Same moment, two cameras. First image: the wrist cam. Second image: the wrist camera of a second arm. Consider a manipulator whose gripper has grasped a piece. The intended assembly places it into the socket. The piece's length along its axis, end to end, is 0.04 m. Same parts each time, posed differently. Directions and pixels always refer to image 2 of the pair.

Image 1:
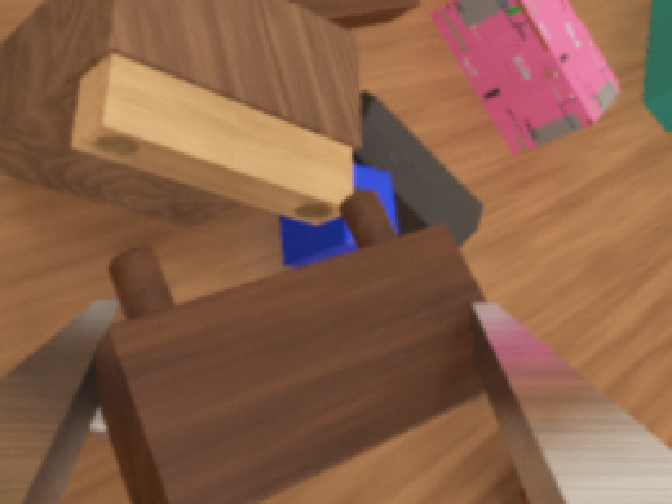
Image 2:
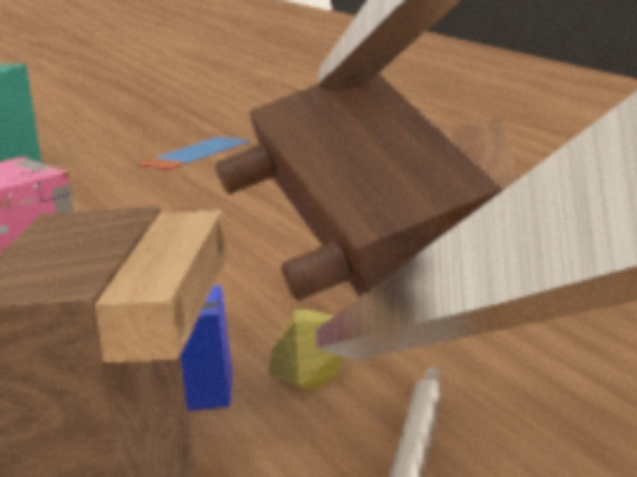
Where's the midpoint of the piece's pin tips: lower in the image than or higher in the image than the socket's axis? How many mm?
higher, 9.2 mm
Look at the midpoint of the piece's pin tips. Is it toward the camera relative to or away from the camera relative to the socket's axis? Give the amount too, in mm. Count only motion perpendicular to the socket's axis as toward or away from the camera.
toward, 3.4 mm
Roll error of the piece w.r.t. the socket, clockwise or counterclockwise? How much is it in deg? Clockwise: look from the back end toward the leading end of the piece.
counterclockwise, 15°
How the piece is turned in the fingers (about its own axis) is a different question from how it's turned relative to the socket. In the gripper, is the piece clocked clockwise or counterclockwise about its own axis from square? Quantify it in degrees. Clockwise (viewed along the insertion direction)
clockwise, 26°
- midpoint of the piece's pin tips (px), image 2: (251, 227)

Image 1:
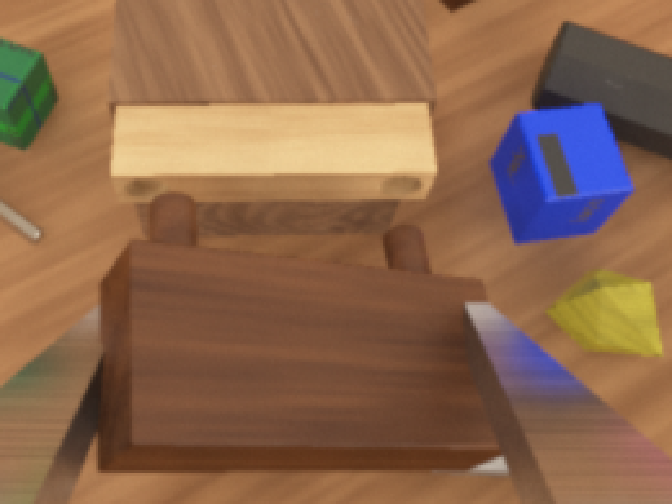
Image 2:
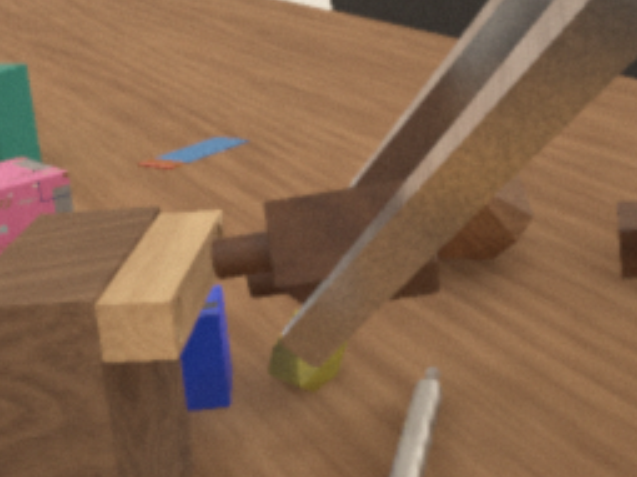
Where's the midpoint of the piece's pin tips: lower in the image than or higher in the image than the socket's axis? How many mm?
higher, 0.8 mm
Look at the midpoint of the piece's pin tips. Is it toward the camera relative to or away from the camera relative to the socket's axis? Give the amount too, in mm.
away, 3.3 mm
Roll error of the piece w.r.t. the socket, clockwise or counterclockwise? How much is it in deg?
clockwise, 25°
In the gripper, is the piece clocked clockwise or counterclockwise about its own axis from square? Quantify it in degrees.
clockwise, 27°
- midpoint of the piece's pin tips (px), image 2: (233, 271)

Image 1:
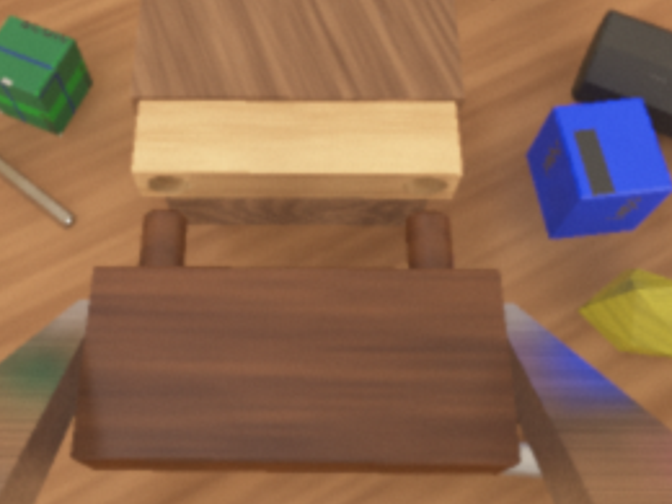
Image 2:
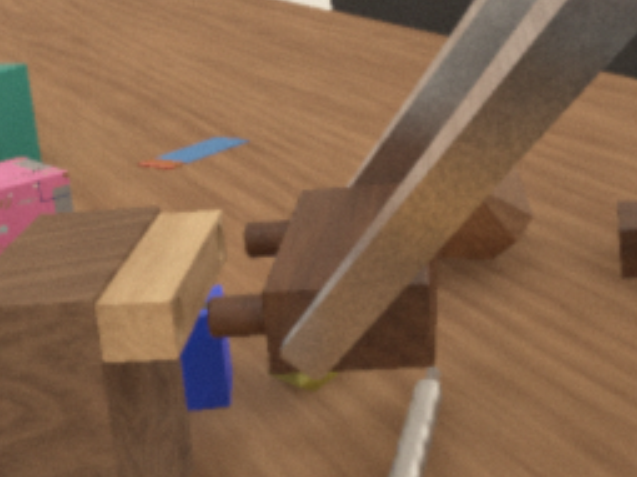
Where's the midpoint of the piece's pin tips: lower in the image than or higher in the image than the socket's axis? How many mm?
0.0 mm
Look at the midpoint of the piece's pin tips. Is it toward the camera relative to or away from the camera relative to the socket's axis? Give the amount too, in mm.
0.0 mm
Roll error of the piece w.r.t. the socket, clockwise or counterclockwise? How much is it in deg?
0°
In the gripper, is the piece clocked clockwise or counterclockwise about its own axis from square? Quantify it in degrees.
0°
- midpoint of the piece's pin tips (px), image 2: (230, 275)

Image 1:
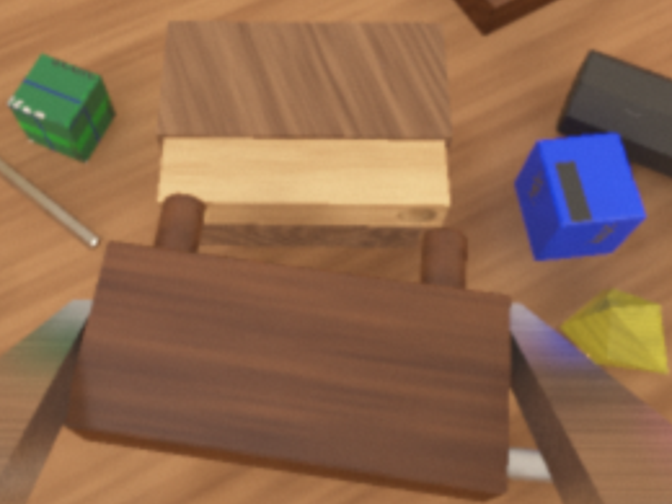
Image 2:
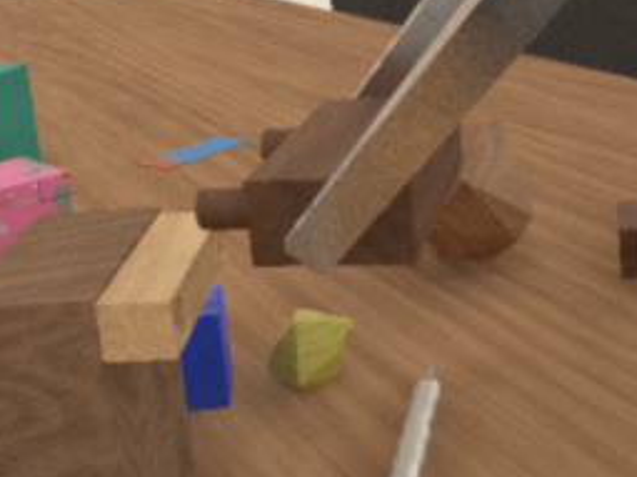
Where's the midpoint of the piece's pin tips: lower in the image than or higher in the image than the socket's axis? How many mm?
higher, 19.4 mm
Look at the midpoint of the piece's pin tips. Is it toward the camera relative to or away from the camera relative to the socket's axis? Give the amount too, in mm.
toward, 4.0 mm
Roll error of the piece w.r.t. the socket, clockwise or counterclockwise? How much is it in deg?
0°
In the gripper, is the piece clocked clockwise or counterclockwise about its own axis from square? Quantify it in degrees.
0°
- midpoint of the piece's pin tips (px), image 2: (234, 175)

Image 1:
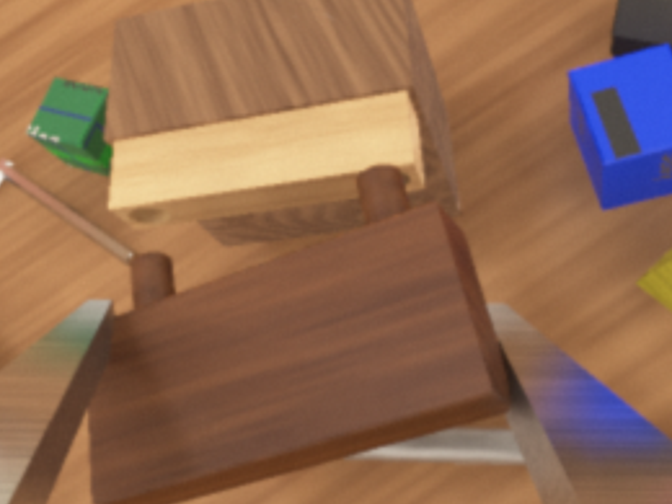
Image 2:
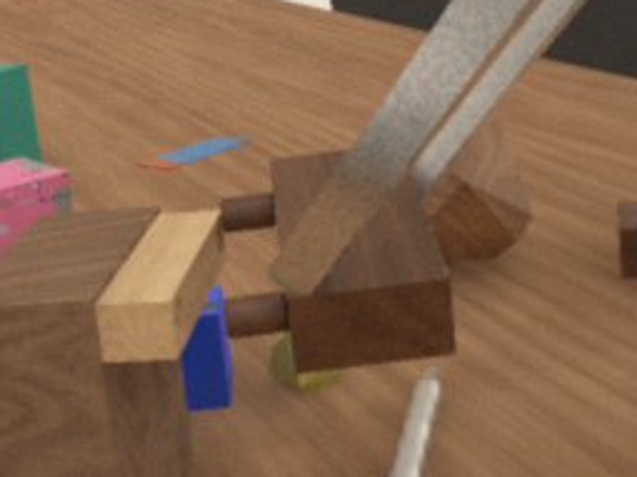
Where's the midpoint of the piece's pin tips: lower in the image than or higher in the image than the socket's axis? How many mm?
higher, 2.5 mm
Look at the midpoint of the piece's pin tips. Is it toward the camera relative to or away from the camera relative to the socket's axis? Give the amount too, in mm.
toward, 0.9 mm
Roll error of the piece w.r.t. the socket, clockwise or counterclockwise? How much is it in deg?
counterclockwise, 8°
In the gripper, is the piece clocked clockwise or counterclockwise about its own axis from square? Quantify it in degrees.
counterclockwise, 26°
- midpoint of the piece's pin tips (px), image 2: (223, 263)
